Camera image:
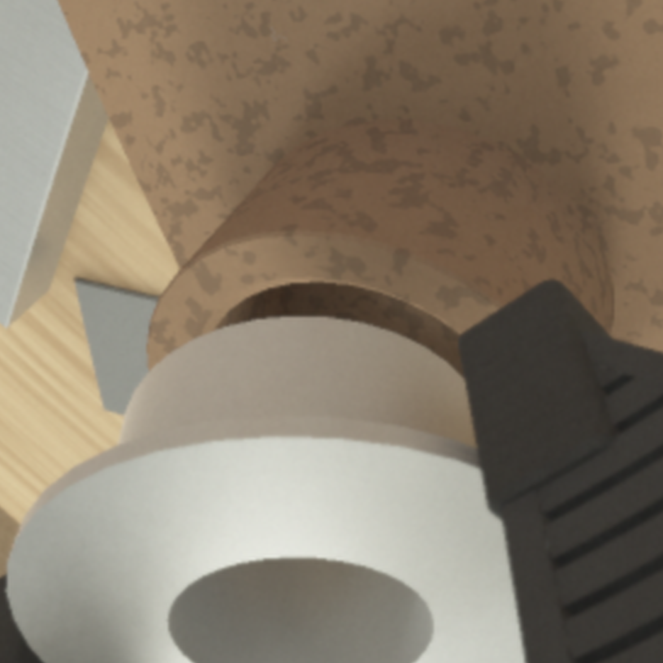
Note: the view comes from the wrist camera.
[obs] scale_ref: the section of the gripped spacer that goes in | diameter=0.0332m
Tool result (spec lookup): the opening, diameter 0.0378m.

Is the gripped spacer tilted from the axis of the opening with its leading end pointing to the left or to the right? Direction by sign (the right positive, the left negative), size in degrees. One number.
-19
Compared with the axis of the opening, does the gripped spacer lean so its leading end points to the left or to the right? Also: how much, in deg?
left, 19°
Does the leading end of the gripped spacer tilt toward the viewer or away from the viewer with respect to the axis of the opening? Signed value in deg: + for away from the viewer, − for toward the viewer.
8
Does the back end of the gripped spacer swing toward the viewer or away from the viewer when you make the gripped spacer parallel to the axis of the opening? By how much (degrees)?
away, 8°
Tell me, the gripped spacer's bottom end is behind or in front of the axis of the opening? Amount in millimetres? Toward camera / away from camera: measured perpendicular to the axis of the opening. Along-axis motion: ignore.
in front, 12.8 mm
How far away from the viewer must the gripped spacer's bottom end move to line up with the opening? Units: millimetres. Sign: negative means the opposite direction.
12.8
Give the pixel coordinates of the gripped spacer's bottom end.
(304, 455)
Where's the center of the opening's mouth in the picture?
(350, 425)
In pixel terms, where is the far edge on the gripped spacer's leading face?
(254, 557)
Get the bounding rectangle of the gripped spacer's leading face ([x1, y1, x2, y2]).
[124, 316, 487, 563]
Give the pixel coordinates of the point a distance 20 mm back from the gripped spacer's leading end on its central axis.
(300, 629)
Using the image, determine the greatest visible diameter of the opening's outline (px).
333 px
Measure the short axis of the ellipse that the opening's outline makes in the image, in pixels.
223 px
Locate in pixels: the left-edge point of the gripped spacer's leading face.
(128, 403)
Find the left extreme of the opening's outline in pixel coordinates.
(203, 347)
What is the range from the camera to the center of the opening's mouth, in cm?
11.6 cm
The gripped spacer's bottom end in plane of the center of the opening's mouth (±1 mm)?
no
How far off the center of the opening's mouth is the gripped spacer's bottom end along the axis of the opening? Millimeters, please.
17.8 mm
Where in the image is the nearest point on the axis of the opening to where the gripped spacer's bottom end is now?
(288, 536)
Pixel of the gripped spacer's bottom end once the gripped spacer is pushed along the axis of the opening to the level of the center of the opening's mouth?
(368, 343)
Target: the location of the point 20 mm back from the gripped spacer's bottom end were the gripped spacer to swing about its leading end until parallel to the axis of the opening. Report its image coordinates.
(207, 615)
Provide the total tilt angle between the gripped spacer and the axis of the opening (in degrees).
21°
